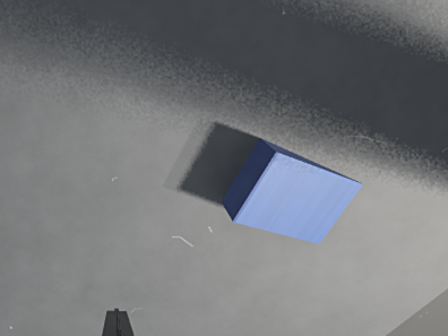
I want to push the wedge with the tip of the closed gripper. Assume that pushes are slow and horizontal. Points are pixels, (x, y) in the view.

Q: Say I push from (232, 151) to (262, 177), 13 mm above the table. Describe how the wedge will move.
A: It slides along with almost no turn.
